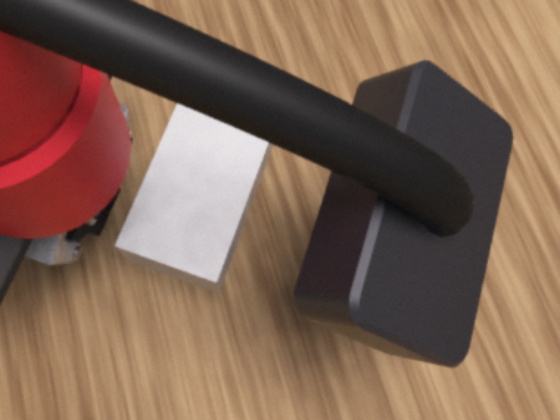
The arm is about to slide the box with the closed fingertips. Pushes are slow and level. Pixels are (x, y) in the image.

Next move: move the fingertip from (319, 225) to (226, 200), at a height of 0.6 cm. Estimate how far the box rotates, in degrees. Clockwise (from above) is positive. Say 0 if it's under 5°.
0
